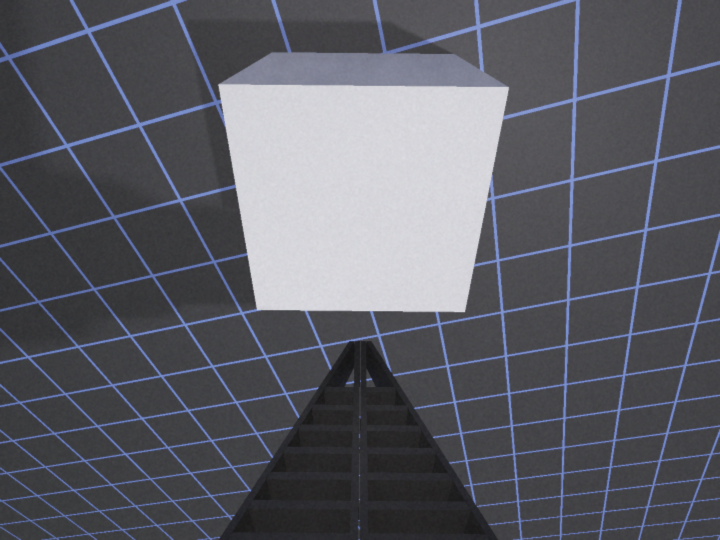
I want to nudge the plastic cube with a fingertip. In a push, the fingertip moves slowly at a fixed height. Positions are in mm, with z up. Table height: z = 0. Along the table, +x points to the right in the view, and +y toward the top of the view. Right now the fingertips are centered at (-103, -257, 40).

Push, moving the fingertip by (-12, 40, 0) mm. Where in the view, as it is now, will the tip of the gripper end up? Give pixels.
(309, 237)

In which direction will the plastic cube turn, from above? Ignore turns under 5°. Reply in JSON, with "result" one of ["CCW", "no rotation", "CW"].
{"result": "CW"}
